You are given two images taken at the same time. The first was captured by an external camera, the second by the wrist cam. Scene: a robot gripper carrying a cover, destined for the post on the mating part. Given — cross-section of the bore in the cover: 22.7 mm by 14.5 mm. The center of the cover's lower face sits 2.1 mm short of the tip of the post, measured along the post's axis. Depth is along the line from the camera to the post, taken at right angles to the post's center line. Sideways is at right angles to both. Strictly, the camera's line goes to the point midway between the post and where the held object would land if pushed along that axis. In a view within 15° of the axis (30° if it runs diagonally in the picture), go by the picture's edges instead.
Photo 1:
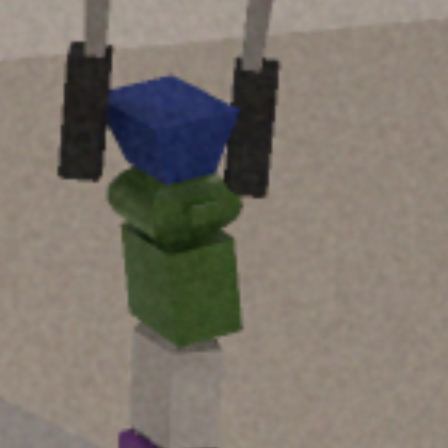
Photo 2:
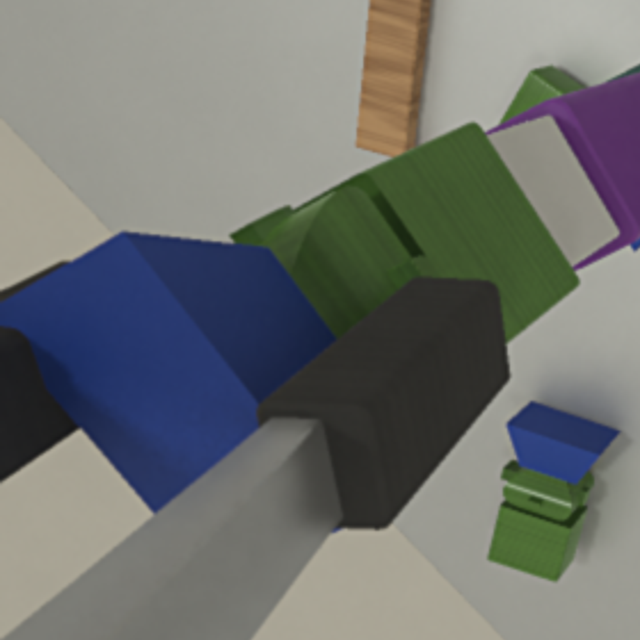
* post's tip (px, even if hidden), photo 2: (480, 227)
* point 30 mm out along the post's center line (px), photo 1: (182, 204)
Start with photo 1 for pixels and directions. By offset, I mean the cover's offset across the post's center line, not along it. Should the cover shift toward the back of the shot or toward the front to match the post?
Toward the front
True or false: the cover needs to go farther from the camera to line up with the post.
False
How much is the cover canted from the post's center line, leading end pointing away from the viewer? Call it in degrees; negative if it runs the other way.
7
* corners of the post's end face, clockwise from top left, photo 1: (136, 321), (180, 318), (219, 340), (174, 344)
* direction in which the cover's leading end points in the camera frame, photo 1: [0.15, 0.95, 0.27]
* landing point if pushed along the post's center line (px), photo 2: (492, 223)
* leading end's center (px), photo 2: (485, 227)
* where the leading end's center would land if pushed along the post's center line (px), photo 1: (185, 330)
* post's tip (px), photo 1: (177, 331)
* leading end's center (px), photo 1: (185, 322)
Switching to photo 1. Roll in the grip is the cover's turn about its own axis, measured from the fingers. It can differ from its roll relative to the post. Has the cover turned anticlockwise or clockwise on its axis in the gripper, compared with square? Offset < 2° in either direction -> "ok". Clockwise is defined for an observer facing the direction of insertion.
anticlockwise
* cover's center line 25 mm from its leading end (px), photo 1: (175, 220)
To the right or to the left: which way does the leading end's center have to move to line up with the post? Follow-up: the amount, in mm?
left, 1.7 mm
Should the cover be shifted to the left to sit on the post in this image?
Yes
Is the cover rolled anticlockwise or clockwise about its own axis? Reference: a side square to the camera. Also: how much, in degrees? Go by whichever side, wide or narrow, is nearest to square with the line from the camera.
anticlockwise, 25°
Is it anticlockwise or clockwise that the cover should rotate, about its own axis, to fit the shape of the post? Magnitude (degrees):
0°
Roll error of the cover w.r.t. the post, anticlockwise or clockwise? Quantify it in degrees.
0°
